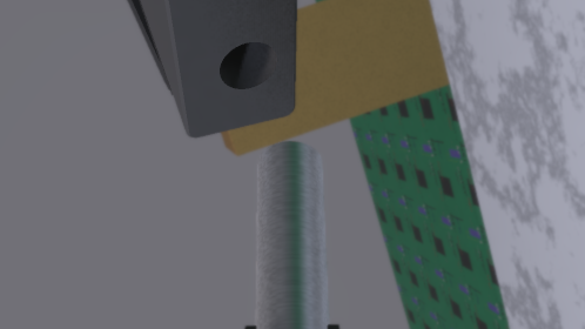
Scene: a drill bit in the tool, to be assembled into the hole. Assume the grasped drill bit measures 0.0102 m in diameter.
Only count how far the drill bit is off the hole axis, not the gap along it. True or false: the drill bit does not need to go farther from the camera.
False
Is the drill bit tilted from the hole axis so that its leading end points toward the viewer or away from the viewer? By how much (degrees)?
Away, 6.8°
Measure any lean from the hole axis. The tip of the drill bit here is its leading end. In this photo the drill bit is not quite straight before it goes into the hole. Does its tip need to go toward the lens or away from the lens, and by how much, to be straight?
Toward the lens, 6.8°
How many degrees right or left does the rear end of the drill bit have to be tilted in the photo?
16.4° right.
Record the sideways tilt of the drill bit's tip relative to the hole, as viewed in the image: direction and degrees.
Right, 16.4°
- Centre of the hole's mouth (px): (248, 66)
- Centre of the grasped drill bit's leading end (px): (289, 158)
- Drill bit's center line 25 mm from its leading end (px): (292, 293)
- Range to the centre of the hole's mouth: 14.1 cm
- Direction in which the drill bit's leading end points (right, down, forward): [-0.02, -0.86, 0.52]
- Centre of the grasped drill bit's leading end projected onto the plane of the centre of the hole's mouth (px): (246, 56)
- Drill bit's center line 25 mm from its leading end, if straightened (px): (344, 289)
